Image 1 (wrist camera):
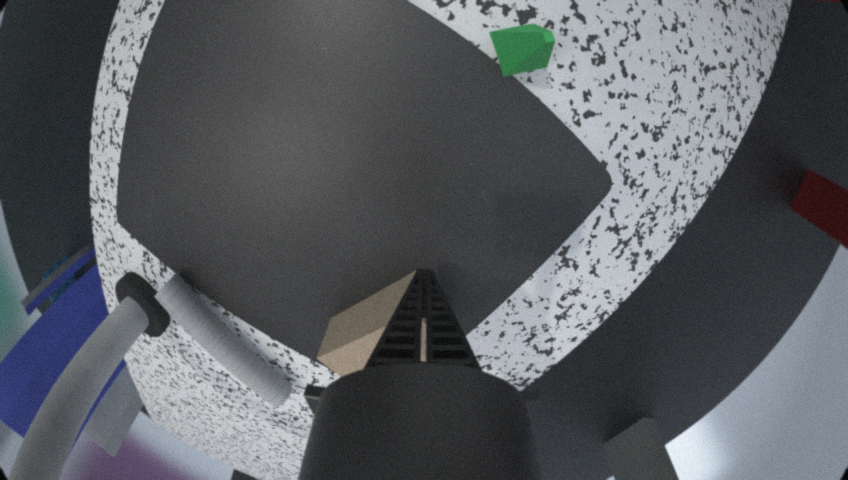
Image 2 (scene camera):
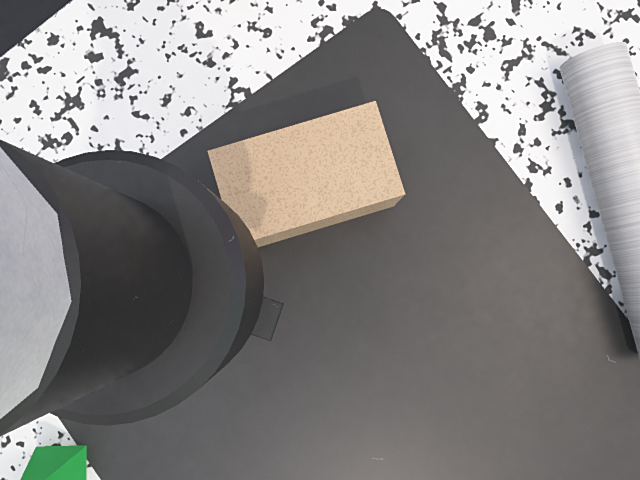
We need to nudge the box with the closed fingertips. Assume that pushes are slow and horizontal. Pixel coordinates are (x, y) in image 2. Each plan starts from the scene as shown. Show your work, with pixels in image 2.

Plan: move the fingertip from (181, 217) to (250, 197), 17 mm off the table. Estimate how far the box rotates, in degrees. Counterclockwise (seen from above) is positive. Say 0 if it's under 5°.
Center of mass: (307, 180)
Looking along the push, its line passes 1 mm left of the center of mass.
That leaves almost no lever to turn it.
Answer: 0

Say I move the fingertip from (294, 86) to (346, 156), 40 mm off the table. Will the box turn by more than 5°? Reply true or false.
Center of mass: (307, 180)
Looking along the push, its line passes 23 mm left of the center of mass.
Pushing on the left turns it clockwise.
Answer: true

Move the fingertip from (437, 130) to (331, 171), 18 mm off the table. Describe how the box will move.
Center of mass: (307, 180)
Looking along the push, its line passes 1 mm right of the center of mass.
That leaves almost no lever to turn it.
Answer: It slides along with almost no turn.

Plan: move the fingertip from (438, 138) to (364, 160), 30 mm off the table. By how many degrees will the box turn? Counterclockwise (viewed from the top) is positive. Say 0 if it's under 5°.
Center of mass: (307, 180)
The line of the push goes through the center of mass.
That leaves almost no lever to turn it.
Answer: 0
